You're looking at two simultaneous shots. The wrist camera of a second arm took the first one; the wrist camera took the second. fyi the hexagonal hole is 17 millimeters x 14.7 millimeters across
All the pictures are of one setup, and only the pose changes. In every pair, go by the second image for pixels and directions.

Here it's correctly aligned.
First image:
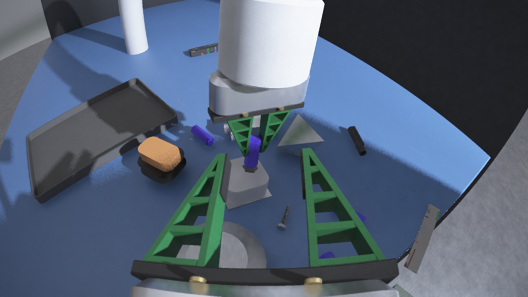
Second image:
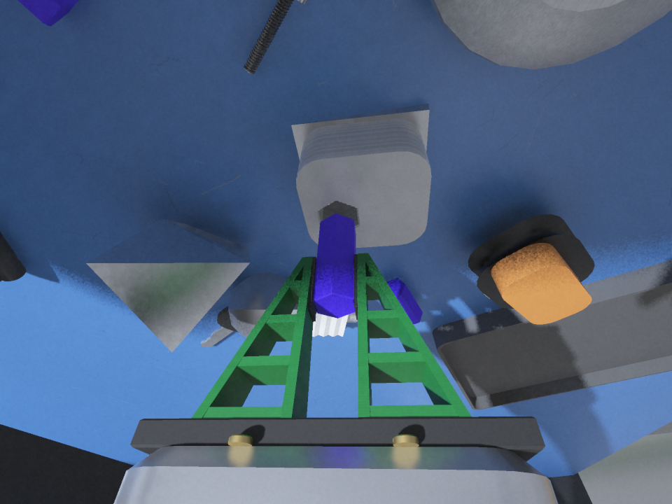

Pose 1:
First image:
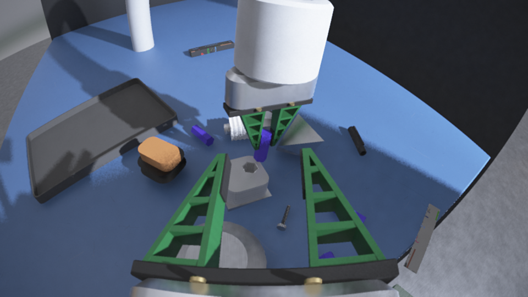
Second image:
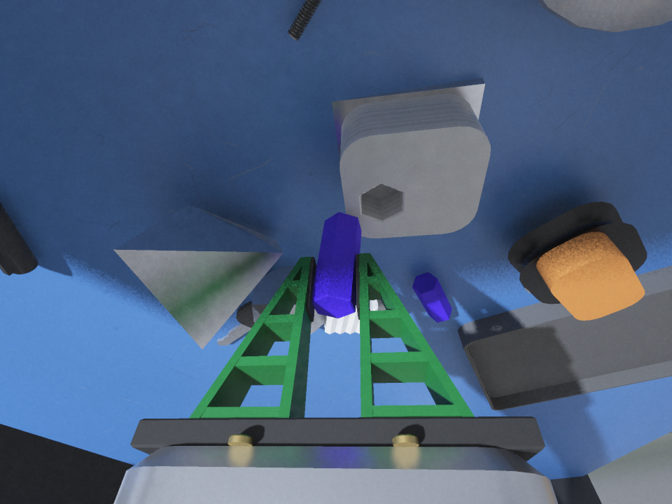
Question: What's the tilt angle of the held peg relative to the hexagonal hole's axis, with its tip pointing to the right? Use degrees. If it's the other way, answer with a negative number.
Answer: 4

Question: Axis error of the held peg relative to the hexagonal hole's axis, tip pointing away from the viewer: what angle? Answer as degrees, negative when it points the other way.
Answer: -3

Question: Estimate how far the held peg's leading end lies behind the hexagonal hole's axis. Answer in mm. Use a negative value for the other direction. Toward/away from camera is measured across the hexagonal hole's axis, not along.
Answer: 8.4

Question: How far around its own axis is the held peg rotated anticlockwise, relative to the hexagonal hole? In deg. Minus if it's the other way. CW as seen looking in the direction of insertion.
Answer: 6

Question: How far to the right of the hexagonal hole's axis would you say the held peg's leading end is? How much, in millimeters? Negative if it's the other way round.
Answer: -14.3

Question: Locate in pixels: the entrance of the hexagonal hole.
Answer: (381, 204)

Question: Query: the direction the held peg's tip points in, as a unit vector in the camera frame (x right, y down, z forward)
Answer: [0.10, -0.77, 0.63]

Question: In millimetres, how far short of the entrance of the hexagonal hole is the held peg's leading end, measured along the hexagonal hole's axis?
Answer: 1.2 mm

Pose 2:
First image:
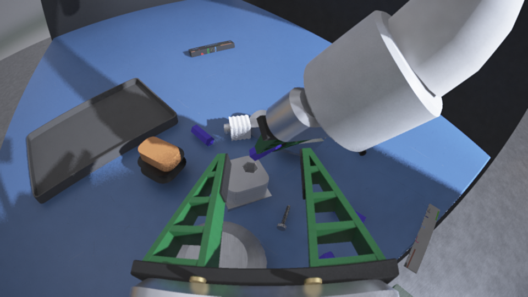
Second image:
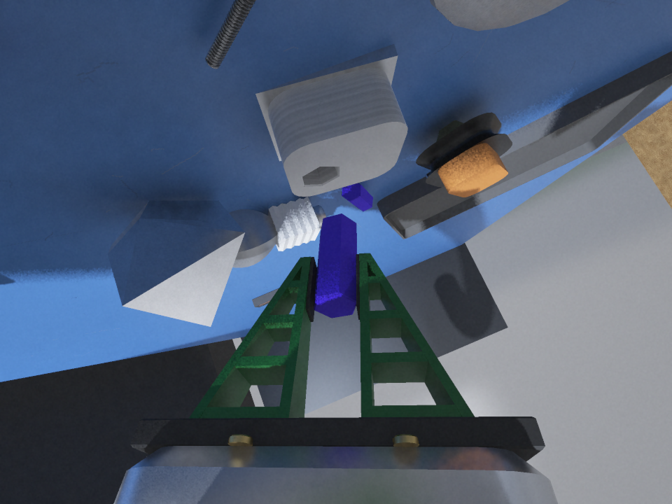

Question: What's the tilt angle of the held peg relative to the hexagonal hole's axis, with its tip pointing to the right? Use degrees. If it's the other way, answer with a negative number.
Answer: 14

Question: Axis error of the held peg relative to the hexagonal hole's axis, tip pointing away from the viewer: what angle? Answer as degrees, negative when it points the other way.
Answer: 32

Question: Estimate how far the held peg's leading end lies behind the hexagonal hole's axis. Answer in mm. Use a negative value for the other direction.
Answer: -5.3

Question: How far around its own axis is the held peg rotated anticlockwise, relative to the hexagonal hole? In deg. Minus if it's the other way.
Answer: -14

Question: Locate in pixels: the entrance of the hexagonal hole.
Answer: (320, 176)

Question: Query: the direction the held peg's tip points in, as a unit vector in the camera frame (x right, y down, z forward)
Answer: [0.03, -0.74, 0.67]

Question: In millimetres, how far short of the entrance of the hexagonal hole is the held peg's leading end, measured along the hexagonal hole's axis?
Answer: 23.9 mm
